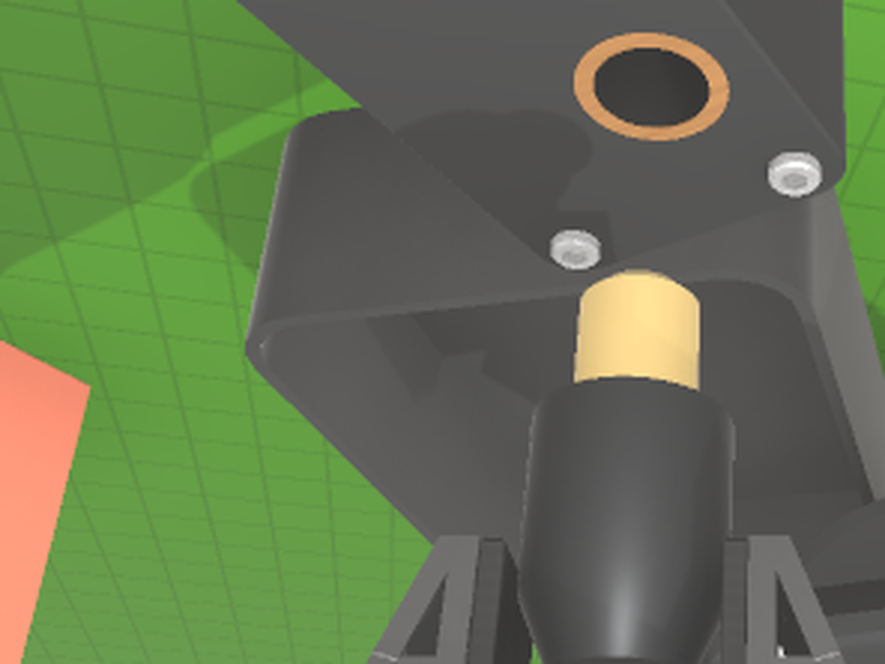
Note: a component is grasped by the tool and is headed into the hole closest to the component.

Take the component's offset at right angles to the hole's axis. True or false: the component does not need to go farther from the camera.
True
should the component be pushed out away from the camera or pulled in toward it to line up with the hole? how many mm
pulled in toward the camera, 2 mm
